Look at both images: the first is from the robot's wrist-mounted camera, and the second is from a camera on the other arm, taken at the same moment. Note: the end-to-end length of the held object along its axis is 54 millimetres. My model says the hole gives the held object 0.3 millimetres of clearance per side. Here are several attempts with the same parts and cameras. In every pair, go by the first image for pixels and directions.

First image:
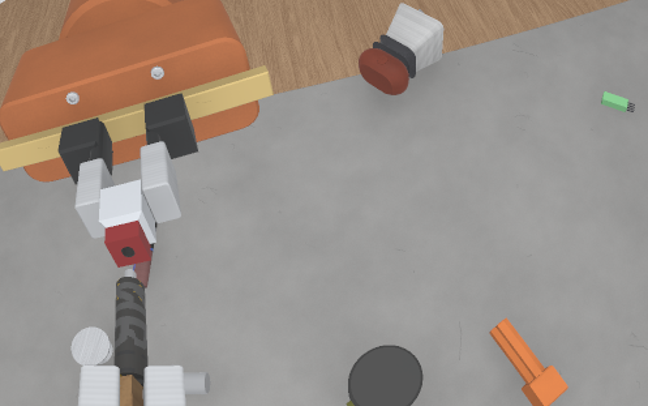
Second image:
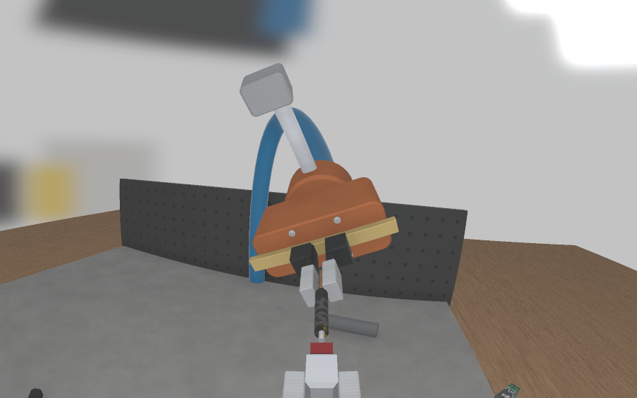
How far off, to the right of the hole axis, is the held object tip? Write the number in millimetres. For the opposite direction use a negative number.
1
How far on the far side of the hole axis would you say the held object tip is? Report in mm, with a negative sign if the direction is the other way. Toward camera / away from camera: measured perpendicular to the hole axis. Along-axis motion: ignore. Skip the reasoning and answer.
1
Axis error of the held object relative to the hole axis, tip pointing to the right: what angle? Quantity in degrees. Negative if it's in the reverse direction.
0.0
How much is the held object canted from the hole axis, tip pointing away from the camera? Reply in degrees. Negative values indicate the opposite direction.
0.0
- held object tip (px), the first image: (130, 273)
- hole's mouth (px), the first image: (128, 252)
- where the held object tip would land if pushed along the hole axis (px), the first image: (130, 255)

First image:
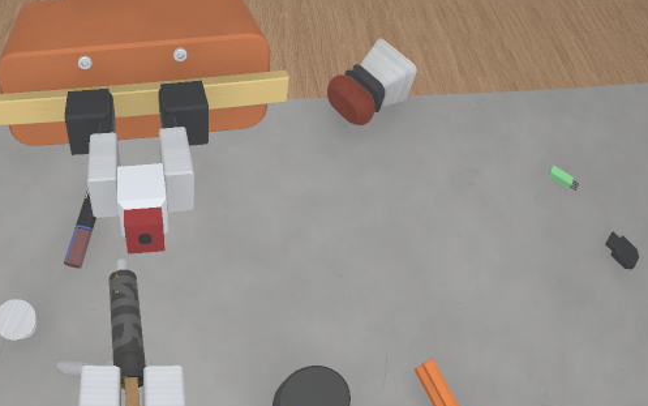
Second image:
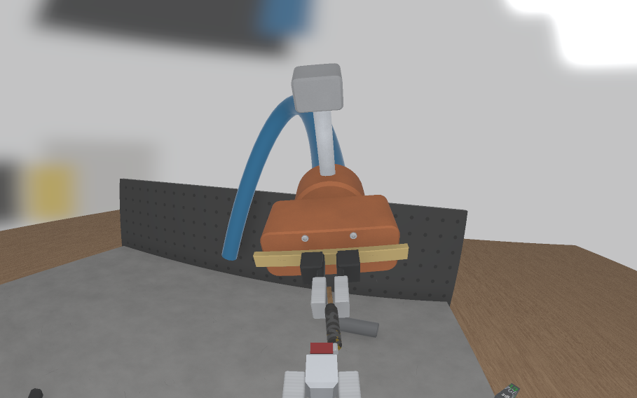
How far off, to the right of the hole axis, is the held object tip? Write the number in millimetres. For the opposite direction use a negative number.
-6
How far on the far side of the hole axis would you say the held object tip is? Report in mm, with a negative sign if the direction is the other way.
7
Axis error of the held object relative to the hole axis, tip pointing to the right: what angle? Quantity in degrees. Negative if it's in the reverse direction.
-2.3
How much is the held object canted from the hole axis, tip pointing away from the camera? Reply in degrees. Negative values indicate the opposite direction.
-6.0
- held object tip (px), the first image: (121, 262)
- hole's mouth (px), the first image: (145, 239)
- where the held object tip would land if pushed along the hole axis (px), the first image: (121, 256)

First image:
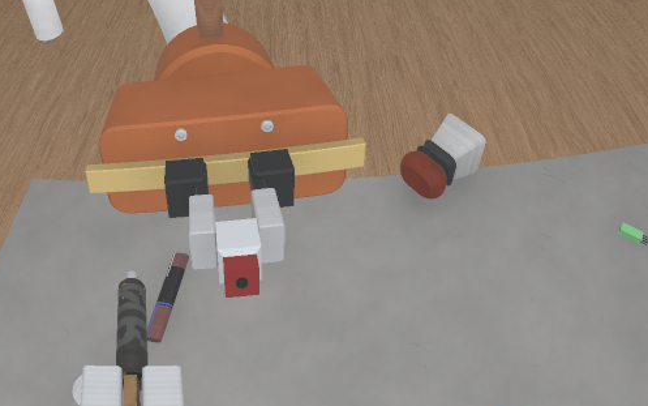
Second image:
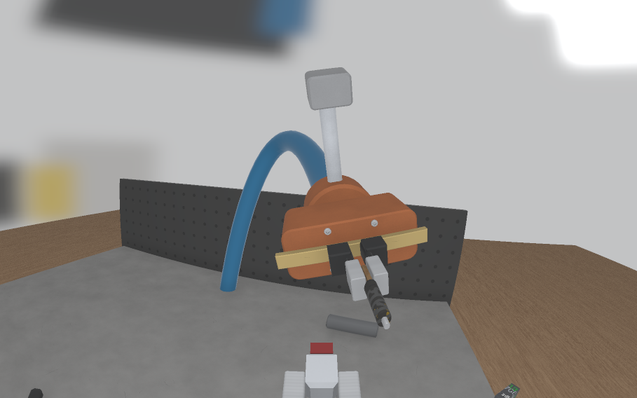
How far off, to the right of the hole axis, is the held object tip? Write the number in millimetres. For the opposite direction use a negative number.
-31
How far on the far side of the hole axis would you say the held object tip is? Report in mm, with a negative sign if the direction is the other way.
-8
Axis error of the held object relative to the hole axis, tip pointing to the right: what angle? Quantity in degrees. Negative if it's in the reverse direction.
-5.0
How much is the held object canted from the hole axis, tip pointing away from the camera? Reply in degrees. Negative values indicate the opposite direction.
-6.7
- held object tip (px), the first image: (132, 275)
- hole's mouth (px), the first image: (242, 283)
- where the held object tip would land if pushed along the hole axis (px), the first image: (133, 264)

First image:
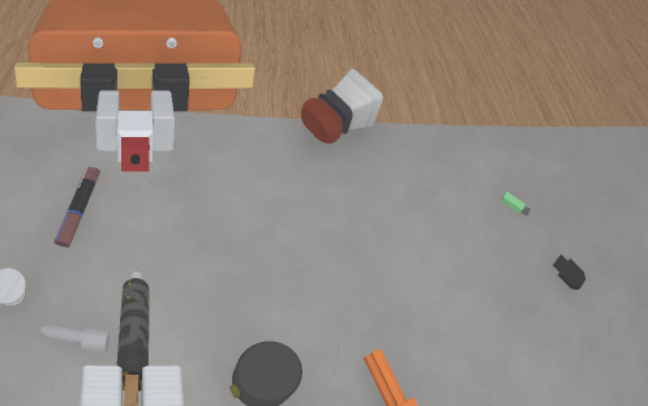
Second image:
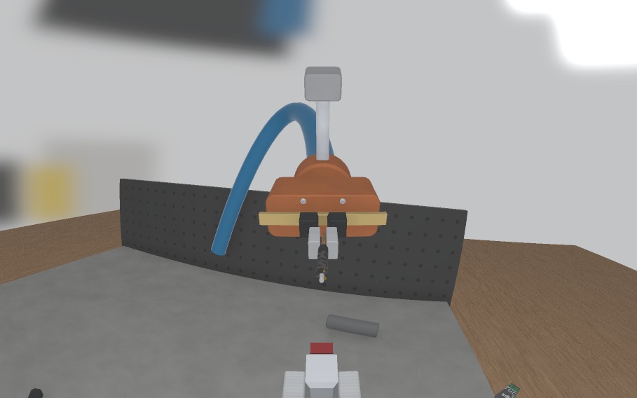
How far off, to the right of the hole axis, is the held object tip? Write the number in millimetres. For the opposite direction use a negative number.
0
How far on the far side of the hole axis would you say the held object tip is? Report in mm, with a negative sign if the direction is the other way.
2
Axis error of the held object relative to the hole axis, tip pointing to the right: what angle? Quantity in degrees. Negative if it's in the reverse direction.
2.0
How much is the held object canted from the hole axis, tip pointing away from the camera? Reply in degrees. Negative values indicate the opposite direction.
0.3
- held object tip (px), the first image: (136, 275)
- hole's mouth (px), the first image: (135, 159)
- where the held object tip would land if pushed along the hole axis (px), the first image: (135, 163)
